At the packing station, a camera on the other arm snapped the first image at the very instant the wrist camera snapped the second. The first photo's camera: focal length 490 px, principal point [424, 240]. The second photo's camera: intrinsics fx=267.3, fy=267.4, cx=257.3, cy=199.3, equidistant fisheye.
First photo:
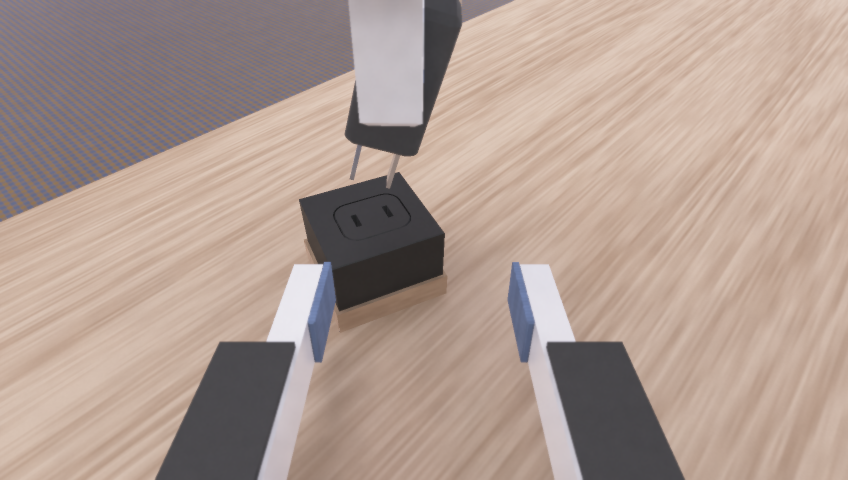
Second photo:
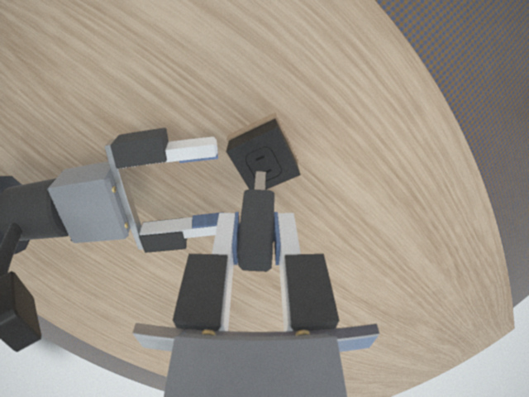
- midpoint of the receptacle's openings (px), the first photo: [372, 215]
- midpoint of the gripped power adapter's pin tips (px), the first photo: [370, 178]
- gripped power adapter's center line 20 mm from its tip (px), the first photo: [382, 133]
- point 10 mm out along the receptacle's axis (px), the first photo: [370, 195]
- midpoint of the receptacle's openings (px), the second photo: [263, 165]
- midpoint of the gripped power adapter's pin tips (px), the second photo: [260, 178]
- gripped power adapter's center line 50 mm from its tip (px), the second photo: [256, 241]
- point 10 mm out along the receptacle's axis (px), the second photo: [263, 171]
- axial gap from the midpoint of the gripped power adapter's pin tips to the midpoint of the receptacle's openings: 19 mm
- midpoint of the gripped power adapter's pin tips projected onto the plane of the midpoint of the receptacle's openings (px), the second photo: [260, 166]
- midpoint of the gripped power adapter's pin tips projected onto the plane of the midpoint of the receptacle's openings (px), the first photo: [373, 219]
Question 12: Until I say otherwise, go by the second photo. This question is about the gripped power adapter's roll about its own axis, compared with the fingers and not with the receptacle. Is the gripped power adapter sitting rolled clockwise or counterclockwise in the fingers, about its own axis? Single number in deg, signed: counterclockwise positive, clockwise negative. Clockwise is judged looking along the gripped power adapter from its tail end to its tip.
+0.5
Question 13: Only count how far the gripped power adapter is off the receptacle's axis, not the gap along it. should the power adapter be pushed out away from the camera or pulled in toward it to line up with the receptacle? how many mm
pulled in toward the camera, 1 mm
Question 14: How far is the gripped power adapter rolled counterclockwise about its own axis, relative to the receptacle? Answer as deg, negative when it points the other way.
-26.7
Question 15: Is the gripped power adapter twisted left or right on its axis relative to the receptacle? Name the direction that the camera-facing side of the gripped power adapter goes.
right
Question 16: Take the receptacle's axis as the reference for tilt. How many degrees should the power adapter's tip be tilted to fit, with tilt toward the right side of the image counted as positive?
-4.0°
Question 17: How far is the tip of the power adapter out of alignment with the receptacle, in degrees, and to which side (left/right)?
4.0 degrees, right
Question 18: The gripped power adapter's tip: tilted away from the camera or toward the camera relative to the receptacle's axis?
toward
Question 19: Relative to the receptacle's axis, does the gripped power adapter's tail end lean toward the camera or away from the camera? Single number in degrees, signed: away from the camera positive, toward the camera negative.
+15.5
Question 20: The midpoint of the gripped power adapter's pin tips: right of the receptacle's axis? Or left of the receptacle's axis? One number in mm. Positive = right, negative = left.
-2
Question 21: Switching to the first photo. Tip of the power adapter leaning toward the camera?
No
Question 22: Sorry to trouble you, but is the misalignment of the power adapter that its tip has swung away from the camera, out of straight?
Yes
